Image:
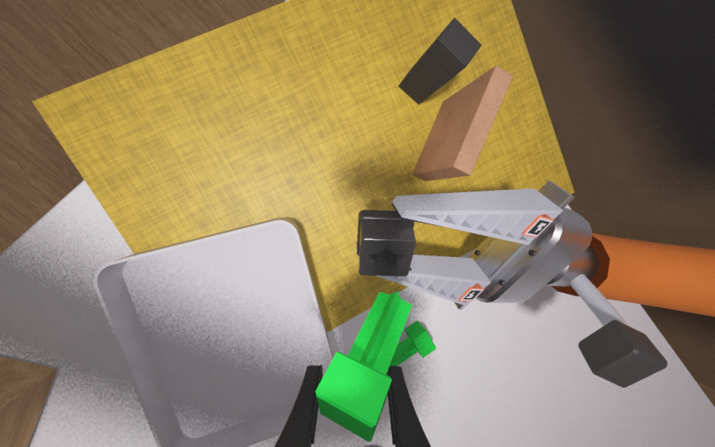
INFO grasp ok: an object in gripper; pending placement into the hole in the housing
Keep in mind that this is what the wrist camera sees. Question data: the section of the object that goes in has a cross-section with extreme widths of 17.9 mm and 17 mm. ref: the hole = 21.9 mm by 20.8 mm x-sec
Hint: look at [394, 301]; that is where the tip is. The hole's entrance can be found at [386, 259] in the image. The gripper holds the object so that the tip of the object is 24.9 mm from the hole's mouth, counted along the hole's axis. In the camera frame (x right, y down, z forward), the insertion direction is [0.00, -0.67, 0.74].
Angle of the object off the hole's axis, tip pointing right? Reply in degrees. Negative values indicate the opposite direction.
24.8
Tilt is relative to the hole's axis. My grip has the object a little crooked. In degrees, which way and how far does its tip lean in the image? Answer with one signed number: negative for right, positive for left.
-24.8°
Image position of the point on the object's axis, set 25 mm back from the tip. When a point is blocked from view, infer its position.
[376, 343]
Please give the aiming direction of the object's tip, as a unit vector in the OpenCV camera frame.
[0.43, -0.60, 0.68]
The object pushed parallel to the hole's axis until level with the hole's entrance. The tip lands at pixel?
[390, 264]
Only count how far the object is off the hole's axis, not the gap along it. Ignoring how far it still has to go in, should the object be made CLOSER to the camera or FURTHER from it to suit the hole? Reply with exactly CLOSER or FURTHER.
CLOSER
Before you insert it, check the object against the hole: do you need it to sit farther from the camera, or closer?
Closer
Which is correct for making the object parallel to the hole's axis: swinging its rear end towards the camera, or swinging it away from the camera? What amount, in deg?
4.1° away
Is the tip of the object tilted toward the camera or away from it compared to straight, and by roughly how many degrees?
Away from the camera, 4.1°
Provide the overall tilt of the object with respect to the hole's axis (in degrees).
25.1
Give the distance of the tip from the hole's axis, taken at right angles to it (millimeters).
5.6
